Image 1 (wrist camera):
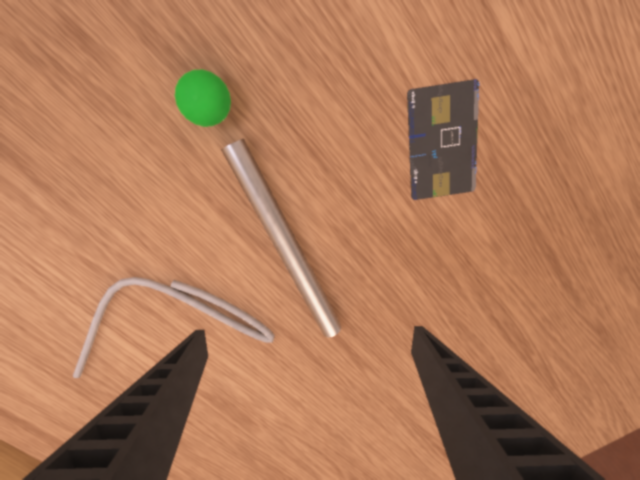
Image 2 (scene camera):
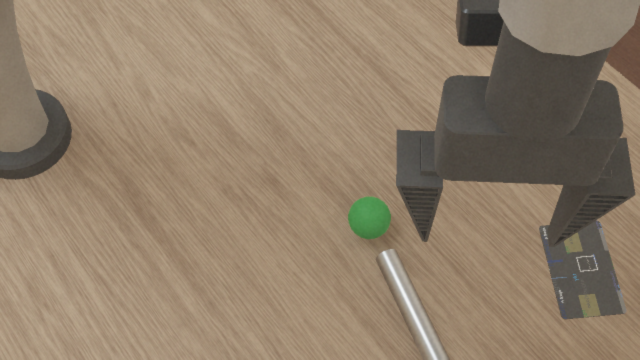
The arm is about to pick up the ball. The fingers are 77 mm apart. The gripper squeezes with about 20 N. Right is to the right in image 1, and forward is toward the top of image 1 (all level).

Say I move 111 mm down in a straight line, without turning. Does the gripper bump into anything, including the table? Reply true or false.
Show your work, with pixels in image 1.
Path of the gripper's tip: (310, 341) to (309, 236)
Height above the table: 165 mm to 55 mm
Nothing is in the way.
Answer: false
